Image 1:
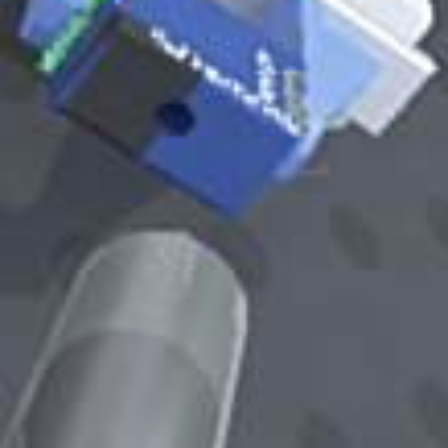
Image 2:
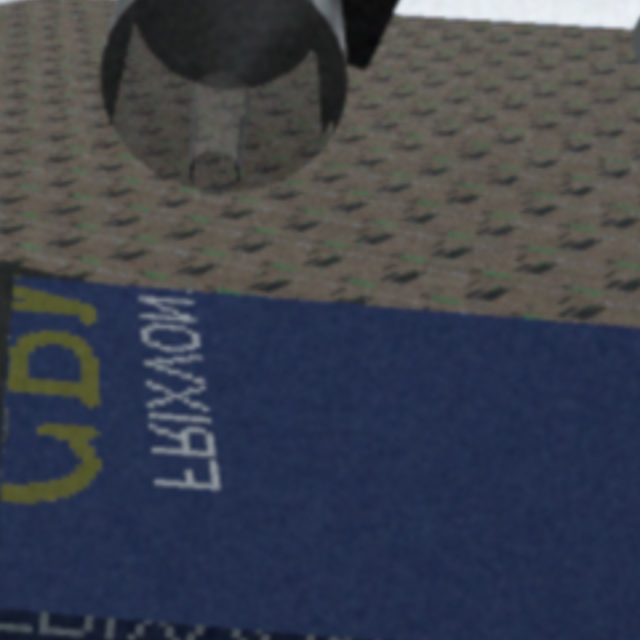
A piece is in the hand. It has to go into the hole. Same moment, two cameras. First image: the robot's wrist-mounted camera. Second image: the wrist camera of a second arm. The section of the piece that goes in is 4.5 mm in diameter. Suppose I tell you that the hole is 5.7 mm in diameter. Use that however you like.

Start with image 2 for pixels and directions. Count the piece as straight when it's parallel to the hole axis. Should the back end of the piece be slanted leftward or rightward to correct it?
It should be slanted leftward.
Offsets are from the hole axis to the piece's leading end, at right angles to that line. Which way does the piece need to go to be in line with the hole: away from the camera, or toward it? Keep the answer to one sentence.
It needs to go away from the camera.
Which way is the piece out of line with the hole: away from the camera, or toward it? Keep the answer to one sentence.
It is out of line toward the camera.
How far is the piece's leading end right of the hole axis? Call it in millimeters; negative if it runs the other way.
-2.8
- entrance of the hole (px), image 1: (174, 119)
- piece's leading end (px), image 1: (180, 244)
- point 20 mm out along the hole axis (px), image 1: (164, 193)
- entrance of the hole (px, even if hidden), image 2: (320, 430)
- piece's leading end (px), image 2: (214, 173)
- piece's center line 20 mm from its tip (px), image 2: (223, 60)
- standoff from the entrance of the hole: 29.1 mm
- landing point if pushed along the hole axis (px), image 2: (263, 424)
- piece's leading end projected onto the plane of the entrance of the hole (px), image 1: (192, 130)
